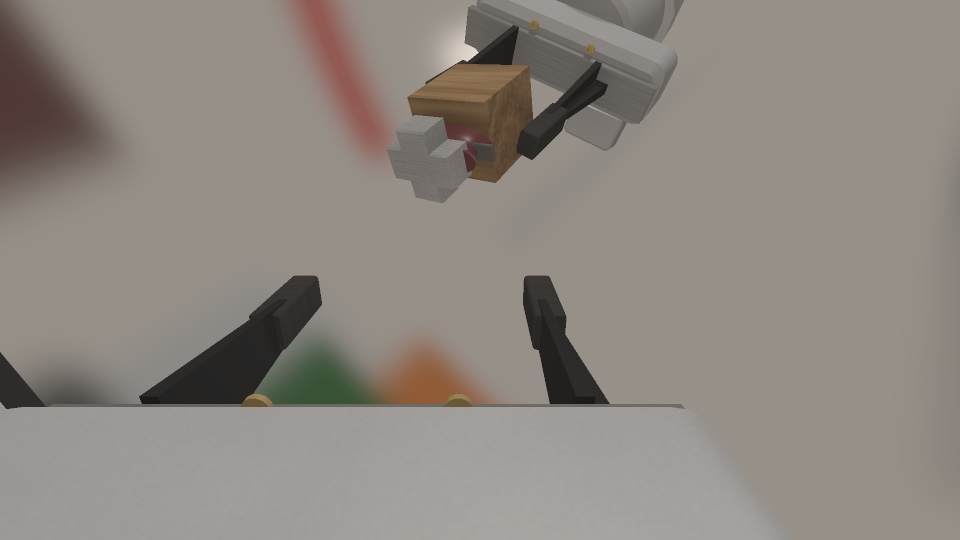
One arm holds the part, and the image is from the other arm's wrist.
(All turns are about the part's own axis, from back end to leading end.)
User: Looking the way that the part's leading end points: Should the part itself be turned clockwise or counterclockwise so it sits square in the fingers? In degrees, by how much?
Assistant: 20° counterclockwise
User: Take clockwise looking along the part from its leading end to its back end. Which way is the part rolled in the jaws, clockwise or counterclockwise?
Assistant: counterclockwise
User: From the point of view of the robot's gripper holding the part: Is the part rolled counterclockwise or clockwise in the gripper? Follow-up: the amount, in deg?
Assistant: 20° clockwise
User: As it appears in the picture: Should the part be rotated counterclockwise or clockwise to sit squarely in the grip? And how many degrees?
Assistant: 20° clockwise
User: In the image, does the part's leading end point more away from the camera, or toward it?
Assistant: toward
